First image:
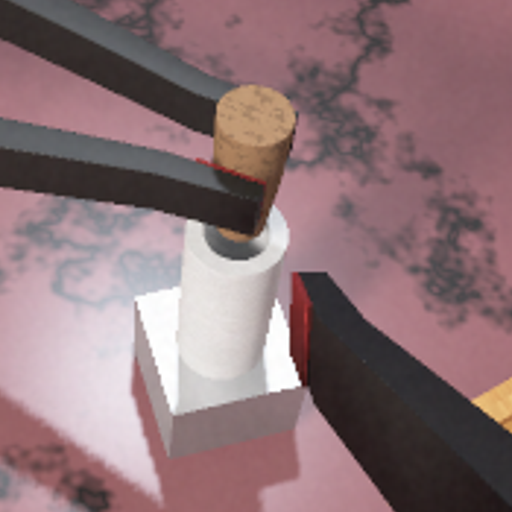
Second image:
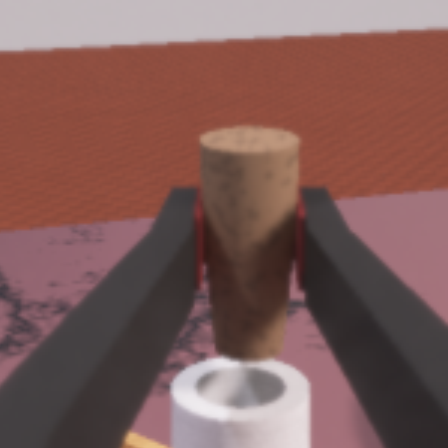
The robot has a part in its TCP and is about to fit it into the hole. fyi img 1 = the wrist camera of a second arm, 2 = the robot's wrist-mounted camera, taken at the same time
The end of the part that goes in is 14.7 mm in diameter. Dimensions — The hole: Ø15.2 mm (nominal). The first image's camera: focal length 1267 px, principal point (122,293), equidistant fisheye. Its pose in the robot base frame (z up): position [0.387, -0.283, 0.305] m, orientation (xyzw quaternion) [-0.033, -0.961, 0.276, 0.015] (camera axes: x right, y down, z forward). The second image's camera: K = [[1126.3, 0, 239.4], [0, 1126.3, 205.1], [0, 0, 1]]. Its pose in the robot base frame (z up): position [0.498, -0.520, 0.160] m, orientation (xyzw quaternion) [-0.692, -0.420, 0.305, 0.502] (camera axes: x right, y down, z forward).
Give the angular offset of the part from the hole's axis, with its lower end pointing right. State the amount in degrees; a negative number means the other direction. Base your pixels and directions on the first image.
0

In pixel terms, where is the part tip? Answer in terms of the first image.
(240,220)

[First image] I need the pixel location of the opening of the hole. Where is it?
(237,232)

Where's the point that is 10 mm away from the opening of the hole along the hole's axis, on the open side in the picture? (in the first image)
(241,206)

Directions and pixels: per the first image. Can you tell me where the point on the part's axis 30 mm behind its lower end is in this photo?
(253,133)

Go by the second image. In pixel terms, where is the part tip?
(248,347)

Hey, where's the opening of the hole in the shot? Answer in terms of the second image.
(240,386)

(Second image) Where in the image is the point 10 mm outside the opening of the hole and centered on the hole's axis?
(240,331)

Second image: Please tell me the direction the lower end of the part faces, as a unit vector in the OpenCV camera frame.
[0.00, 0.95, 0.31]

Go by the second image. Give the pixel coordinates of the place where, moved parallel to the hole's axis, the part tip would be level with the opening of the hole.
(248,384)

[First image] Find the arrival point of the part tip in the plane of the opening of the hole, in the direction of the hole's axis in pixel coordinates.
(237,237)
